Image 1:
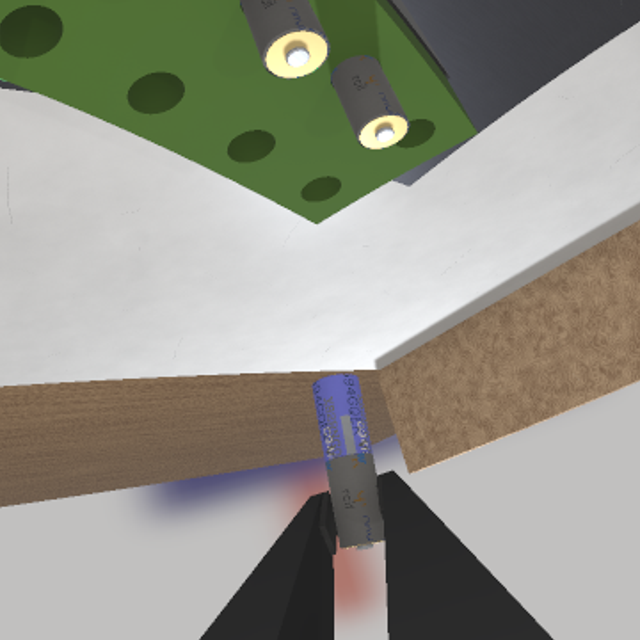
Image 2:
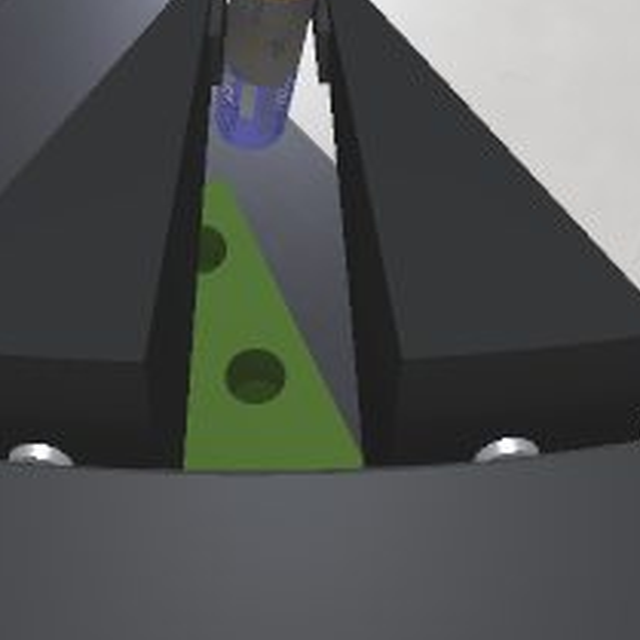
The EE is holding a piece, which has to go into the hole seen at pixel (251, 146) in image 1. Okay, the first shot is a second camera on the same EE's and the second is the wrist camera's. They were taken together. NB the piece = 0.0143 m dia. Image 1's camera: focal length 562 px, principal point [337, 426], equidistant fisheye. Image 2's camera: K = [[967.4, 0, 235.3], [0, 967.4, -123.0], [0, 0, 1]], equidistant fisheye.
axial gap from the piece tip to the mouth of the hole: 69.7 mm
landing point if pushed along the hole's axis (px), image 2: [256, 262]
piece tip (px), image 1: [334, 381]
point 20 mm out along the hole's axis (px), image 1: [266, 196]
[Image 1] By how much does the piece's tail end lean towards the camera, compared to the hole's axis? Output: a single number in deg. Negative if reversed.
2
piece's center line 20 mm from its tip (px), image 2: [259, 66]
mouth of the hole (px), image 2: [255, 376]
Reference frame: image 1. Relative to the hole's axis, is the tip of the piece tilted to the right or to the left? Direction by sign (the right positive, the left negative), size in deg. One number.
7
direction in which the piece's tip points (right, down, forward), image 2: [-0.07, 0.69, 0.72]
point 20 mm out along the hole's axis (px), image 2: [253, 350]
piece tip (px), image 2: [250, 120]
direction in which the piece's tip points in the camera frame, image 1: [-0.17, -0.96, 0.22]
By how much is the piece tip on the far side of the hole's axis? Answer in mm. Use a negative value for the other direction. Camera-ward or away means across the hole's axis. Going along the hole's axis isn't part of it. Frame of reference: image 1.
31.4
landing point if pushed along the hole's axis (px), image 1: [278, 198]
